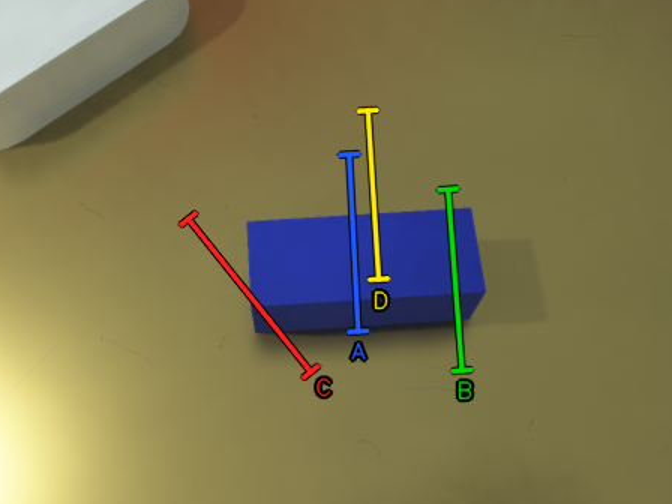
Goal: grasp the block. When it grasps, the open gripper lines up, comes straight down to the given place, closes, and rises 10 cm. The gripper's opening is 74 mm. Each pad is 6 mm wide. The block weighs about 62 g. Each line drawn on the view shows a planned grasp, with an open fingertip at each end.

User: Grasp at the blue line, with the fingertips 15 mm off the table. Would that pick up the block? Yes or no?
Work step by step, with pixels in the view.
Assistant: Open fingertips: (349, 154) and (358, 331)
Way in: clear.
The fingers overlap it by 11 mm from their tips.
Width at the pads: 32 mm
Once gripped, the pads press on it head-on.
Weight: about 62 g
Center of mass: (361, 271), 2 mm horizontally from the middle of where it's gripped
The pads can hold that.
Answer: Yes
